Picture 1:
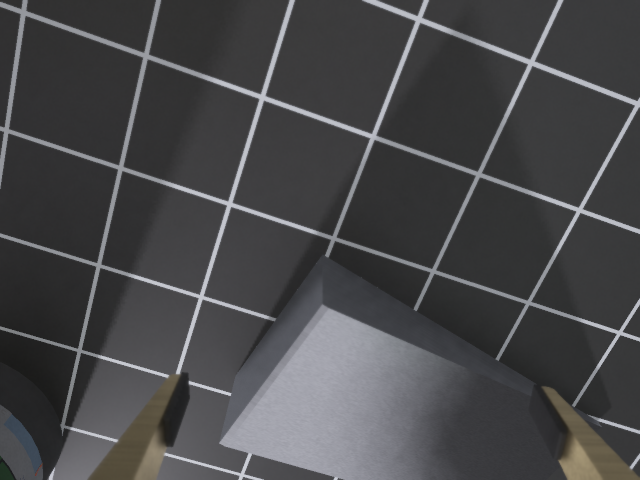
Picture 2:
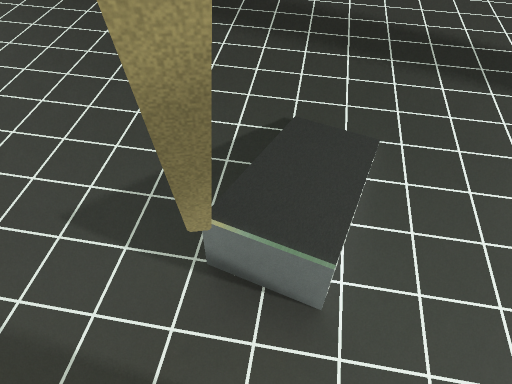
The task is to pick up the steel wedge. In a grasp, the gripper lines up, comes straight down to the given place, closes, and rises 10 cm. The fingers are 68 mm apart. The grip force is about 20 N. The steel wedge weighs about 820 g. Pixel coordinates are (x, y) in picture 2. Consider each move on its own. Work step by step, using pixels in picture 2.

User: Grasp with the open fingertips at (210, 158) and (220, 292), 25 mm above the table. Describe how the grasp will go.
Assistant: Way in: clear.
The fingers overlap it by 6 mm from their tips.
They meet a corner or a slope.
That's too steep for friction to hold.
Answer: It slips out as the fingers close.

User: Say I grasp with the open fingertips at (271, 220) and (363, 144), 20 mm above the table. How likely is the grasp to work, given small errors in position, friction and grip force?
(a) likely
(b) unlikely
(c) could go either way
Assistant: Way in: a finger hits the steel wedge at (272, 215).
Answer: b

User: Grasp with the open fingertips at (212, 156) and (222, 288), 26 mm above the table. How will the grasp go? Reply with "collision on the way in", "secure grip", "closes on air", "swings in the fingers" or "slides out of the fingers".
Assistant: Way in: clear.
The fingers overlap it by 6 mm from their tips.
They meet a corner or a slope.
That's too steep for friction to hold.
Answer: slides out of the fingers
